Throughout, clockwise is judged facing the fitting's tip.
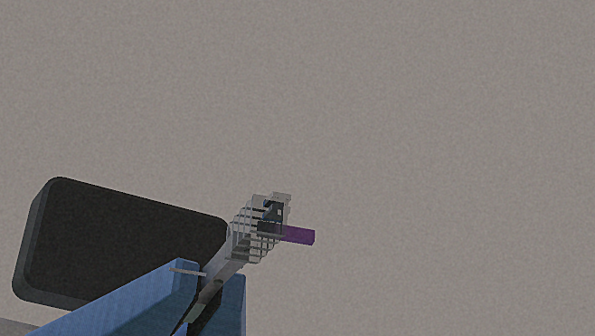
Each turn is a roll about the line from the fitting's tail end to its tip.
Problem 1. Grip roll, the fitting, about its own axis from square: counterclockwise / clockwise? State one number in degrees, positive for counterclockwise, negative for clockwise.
5
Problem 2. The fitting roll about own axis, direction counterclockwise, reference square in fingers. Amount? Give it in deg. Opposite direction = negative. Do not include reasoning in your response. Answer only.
5
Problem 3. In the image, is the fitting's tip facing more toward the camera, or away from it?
Toward
